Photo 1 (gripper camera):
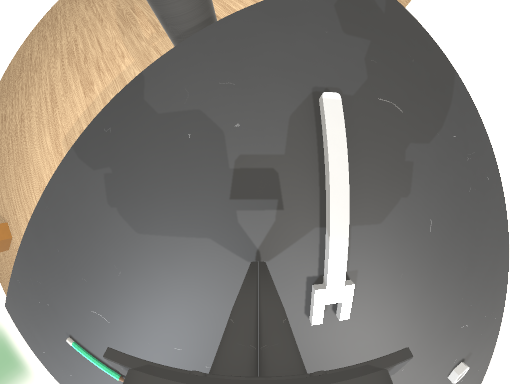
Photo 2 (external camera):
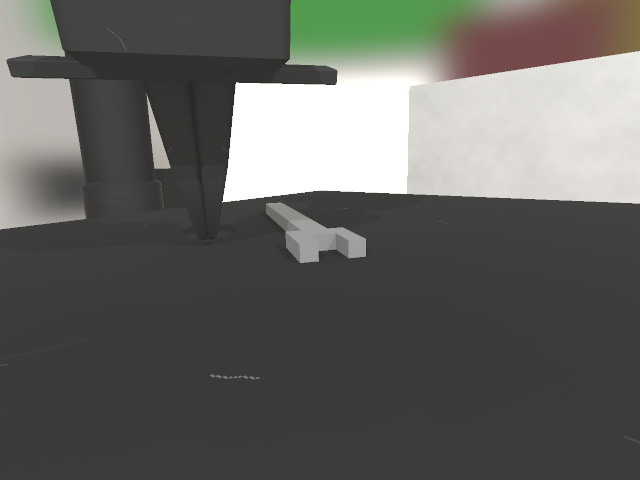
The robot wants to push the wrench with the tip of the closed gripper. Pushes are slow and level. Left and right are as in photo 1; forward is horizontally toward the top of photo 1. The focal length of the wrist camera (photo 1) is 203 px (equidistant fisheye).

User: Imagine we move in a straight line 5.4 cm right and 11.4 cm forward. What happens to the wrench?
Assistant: It slides, and turns clockwise by about 10° (seen from above).
